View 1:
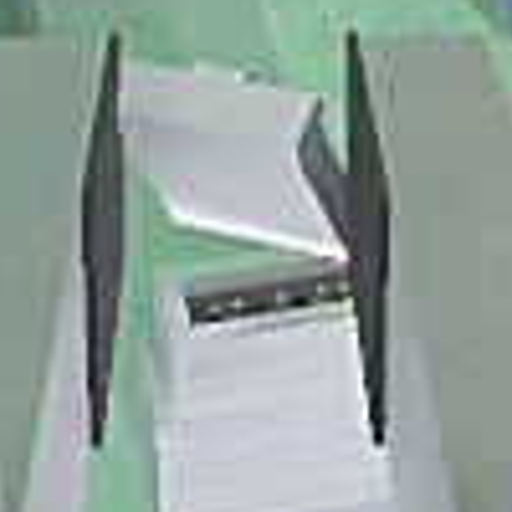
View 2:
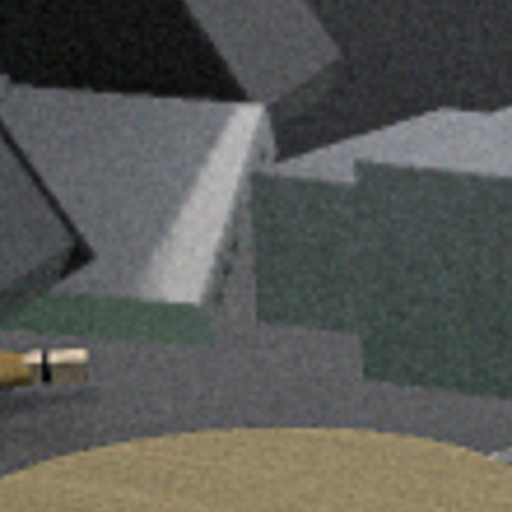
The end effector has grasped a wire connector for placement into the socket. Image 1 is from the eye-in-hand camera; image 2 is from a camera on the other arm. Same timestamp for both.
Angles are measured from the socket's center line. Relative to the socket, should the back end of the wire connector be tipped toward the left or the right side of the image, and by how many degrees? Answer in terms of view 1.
Toward the right side, 17 degrees

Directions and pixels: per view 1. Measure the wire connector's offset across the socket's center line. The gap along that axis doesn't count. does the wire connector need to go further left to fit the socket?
no

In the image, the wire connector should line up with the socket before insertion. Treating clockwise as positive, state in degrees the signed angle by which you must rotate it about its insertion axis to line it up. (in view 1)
-36°

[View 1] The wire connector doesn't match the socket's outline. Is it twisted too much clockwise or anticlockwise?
clockwise

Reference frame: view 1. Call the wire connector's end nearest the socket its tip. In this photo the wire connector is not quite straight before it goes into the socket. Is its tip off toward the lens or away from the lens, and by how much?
Away from the lens, 8°

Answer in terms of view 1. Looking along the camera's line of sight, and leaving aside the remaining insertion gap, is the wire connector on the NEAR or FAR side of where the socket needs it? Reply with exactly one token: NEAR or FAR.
FAR

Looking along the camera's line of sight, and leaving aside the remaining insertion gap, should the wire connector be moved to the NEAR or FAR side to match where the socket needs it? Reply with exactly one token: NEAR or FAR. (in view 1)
NEAR

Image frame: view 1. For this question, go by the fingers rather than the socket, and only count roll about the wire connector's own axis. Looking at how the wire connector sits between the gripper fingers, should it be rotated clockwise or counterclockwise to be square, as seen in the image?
Counterclockwise
